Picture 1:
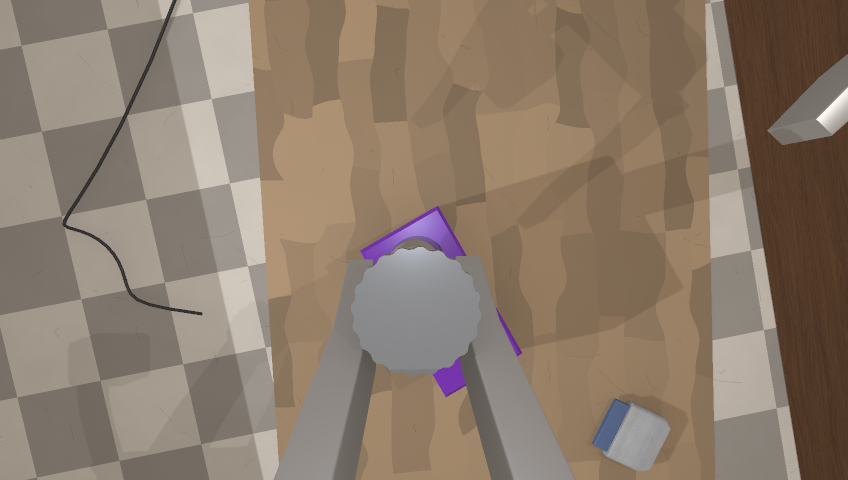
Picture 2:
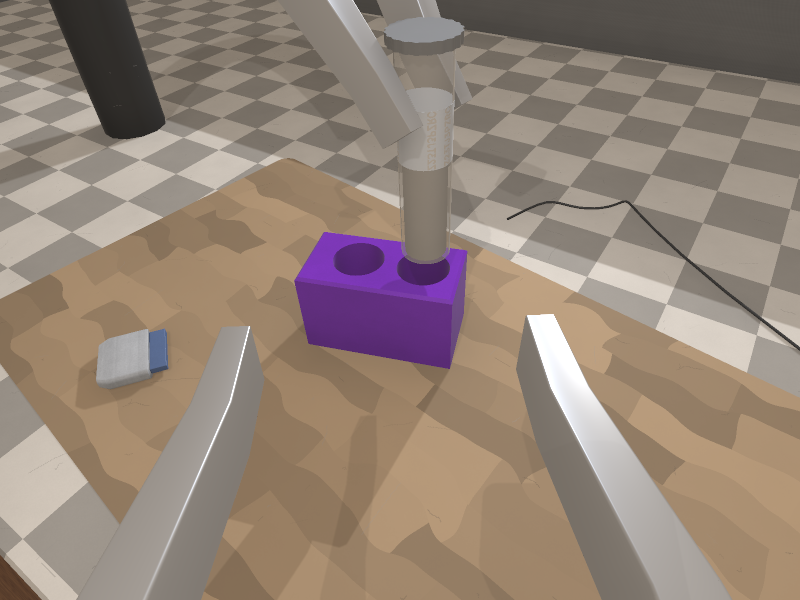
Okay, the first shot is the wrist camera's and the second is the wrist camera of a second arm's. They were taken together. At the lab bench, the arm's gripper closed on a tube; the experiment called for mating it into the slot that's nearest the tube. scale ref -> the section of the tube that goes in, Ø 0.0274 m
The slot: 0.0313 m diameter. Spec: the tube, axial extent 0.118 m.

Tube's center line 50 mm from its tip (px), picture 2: (425, 172)
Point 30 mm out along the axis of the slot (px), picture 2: (422, 225)
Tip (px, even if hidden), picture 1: (414, 266)
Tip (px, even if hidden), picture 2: (425, 250)
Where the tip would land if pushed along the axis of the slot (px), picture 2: (425, 266)
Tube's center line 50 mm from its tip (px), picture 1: (415, 278)
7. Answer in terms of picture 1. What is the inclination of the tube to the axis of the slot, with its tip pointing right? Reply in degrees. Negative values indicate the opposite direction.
0
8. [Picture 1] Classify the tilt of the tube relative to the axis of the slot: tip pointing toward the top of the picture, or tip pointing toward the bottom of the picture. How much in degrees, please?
0 deg
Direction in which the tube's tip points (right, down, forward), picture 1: [-0.02, -0.05, 1.00]
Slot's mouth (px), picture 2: (423, 267)
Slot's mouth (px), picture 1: (417, 264)
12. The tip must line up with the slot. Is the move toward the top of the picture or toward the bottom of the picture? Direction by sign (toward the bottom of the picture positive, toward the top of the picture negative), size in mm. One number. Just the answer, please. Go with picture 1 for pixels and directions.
+0.4
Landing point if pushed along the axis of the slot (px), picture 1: (414, 264)
